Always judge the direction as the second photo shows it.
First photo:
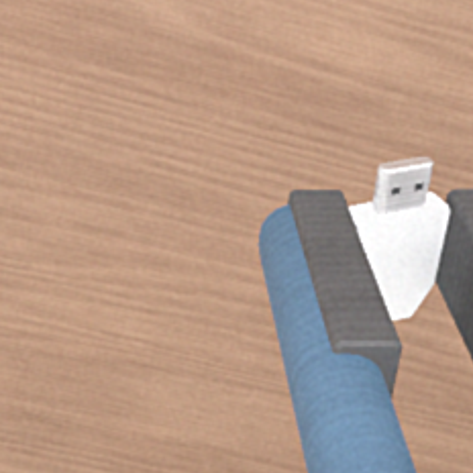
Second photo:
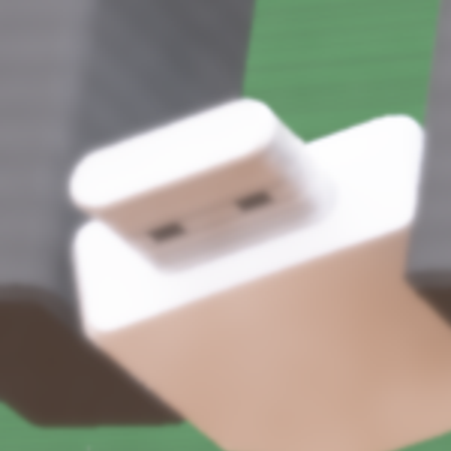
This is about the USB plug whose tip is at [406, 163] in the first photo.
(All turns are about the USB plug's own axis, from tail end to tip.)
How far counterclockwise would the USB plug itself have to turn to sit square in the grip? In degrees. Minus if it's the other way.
-18
